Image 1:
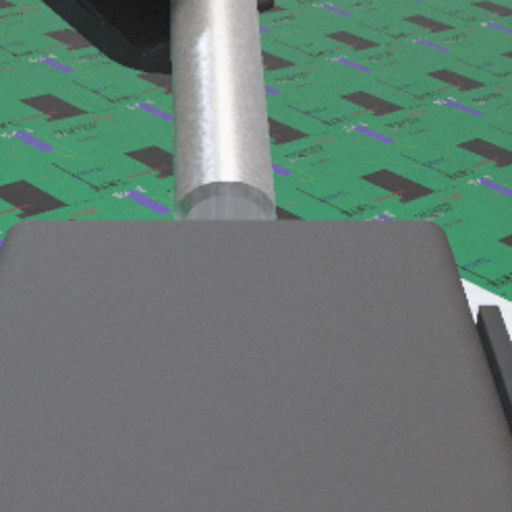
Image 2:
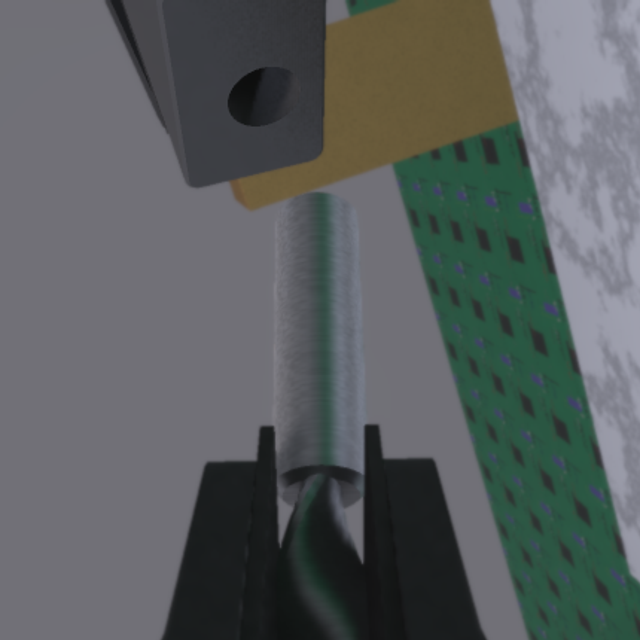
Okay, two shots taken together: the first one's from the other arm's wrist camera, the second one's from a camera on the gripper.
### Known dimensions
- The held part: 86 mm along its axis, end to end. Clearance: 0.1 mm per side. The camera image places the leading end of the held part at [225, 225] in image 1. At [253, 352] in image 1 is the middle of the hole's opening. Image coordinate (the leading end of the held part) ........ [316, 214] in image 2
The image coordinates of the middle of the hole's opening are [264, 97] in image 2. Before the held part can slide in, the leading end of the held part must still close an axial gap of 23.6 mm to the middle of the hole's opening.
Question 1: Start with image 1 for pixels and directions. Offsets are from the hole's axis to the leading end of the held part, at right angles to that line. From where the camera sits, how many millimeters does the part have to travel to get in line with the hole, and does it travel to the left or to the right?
2.4 mm, to the right
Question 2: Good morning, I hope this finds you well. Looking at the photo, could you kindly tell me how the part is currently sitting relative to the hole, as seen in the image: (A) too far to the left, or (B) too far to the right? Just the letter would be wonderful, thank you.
A
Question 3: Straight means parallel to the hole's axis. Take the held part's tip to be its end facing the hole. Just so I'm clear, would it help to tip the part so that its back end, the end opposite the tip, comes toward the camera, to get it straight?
No
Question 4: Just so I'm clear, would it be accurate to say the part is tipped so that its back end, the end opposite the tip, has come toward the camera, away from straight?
Yes
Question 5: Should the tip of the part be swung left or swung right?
It should be swung left.
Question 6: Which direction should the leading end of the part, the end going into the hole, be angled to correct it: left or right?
left
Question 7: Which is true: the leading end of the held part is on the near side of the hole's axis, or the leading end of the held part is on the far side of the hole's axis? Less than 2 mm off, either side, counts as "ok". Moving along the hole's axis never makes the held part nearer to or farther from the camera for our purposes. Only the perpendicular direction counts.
ok
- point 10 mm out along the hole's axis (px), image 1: [251, 294]
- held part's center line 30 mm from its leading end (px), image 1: [215, 45]
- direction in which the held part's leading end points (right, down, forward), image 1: [0.04, 0.71, -0.71]
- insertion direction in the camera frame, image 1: [0.00, 0.46, -0.89]
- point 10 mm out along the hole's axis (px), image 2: [286, 149]
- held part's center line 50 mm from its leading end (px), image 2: [323, 602]
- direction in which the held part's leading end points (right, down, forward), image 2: [-0.02, -0.86, 0.52]
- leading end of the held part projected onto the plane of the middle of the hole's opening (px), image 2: [262, 84]
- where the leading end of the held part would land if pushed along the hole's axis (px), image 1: [225, 350]
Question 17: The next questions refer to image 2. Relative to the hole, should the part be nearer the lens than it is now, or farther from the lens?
Farther
